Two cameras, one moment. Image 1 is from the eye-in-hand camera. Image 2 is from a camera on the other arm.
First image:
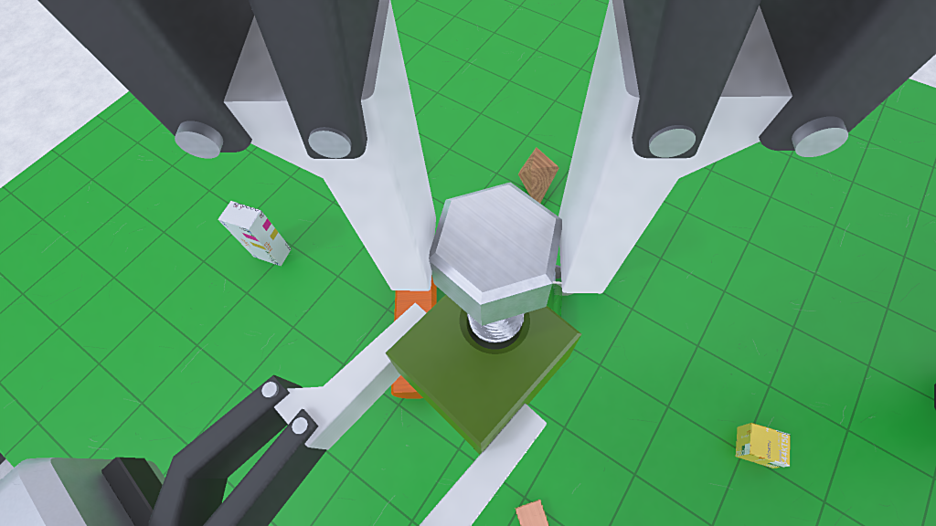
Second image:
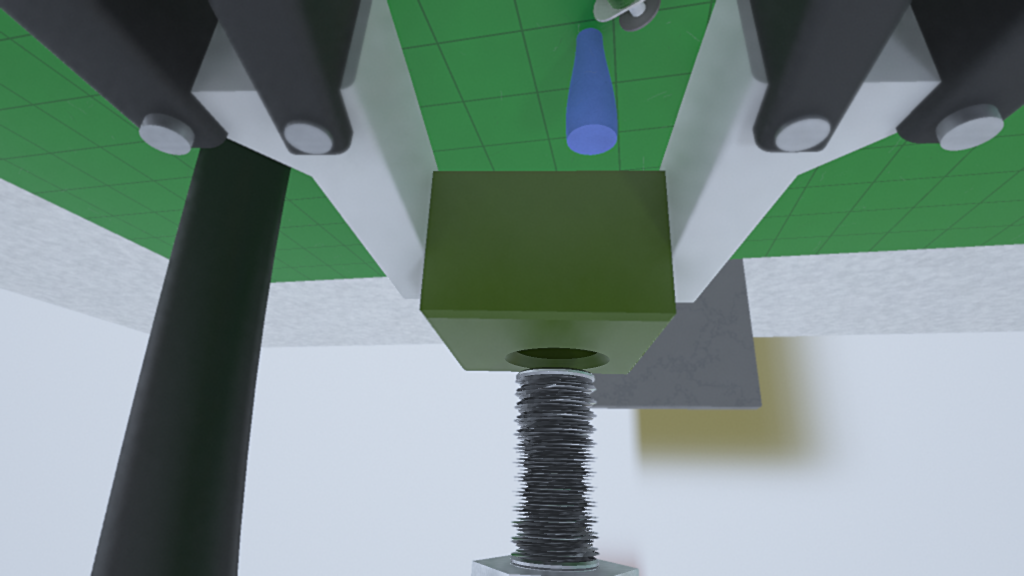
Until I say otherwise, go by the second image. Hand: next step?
It's lined up and straight, so guide it straight in.
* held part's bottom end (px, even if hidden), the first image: [495, 316]
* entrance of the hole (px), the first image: [494, 319]
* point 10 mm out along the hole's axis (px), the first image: [495, 307]
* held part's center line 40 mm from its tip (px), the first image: [496, 251]
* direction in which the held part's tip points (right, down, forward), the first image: [0.05, 0.45, 0.89]
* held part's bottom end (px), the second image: [555, 374]
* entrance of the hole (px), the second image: [556, 360]
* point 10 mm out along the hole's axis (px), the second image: [556, 411]
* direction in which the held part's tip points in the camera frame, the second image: [0.03, -0.93, 0.35]
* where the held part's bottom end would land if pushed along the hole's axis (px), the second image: [555, 360]
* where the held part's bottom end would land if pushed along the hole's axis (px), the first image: [495, 320]
